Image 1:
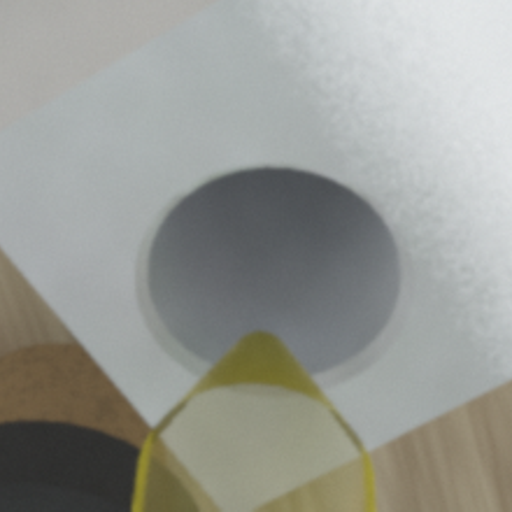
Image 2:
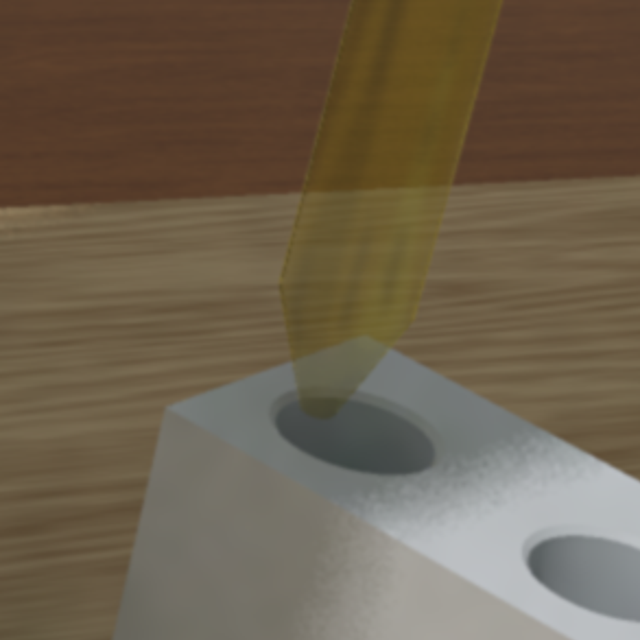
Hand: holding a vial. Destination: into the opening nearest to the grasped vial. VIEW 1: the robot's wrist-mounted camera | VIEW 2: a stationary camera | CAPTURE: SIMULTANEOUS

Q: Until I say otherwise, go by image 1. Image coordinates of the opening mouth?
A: (273, 283)

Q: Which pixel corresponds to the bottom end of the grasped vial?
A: (261, 353)

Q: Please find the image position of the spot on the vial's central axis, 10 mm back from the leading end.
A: (257, 430)

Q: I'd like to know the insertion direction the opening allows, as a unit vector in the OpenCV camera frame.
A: [0.06, -0.37, 0.93]

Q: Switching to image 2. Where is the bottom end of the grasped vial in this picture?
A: (317, 411)

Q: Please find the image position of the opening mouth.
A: (357, 430)

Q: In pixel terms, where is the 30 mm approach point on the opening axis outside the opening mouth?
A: (410, 223)

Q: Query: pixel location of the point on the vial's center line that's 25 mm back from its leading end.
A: (363, 236)

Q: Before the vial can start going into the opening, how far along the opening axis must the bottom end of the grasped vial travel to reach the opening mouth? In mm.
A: 1.9 mm

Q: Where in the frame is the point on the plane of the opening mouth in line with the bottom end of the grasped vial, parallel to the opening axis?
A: (313, 424)

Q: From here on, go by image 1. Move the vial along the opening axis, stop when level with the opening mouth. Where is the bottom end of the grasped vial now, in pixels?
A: (260, 339)

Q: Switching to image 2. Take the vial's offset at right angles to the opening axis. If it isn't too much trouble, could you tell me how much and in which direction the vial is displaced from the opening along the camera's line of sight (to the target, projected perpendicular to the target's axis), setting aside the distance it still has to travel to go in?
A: 1.4 mm toward the camera

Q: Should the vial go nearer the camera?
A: No

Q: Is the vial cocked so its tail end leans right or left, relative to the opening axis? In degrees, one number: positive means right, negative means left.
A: 1

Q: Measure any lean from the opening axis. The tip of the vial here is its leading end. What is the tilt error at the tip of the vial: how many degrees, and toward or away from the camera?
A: 3° toward the camera

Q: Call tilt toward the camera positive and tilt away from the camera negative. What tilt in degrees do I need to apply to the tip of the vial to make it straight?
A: -3°

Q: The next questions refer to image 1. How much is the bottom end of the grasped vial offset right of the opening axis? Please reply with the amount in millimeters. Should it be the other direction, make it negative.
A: -1.2

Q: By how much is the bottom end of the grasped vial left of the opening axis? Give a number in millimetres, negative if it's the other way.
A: 1.2
